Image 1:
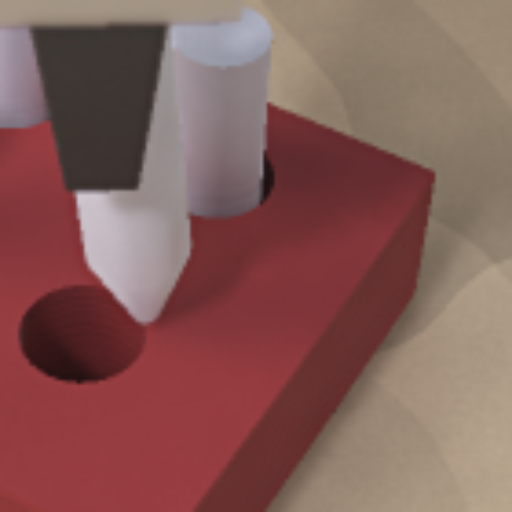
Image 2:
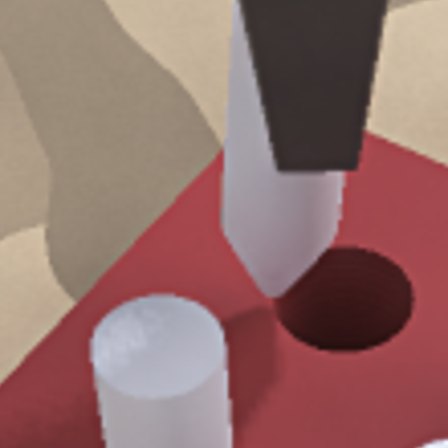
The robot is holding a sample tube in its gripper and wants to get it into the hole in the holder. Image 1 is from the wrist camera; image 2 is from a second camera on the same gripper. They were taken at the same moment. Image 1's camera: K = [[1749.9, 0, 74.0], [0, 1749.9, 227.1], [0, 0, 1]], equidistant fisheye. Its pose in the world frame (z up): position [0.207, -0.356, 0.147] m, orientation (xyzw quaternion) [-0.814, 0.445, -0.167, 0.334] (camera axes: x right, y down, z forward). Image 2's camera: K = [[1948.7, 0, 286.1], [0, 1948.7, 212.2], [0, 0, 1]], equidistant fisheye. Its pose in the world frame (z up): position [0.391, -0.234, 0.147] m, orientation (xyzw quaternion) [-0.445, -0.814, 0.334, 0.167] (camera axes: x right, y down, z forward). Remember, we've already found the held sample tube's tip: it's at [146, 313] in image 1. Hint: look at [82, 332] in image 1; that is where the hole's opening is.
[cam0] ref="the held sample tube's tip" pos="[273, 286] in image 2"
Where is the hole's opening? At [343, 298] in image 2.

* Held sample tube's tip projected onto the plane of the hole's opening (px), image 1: [146, 328]
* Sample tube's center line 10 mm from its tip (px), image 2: [280, 210]
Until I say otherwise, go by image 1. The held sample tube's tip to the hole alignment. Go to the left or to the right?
Left
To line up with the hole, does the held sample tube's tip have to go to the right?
No
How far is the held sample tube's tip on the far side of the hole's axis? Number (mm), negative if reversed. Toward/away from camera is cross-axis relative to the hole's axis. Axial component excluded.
0
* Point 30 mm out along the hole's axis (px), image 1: [75, 100]
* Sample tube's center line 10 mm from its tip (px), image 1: [137, 238]
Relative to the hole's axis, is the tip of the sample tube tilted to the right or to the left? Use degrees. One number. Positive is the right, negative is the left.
5
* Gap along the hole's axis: 2 mm
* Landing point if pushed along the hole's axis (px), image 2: [273, 303]
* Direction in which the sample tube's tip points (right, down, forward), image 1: [0.11, 0.72, 0.68]
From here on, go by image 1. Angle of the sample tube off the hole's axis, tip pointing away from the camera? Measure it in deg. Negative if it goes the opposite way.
-3
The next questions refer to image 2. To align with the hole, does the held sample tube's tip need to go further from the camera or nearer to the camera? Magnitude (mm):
0 mm
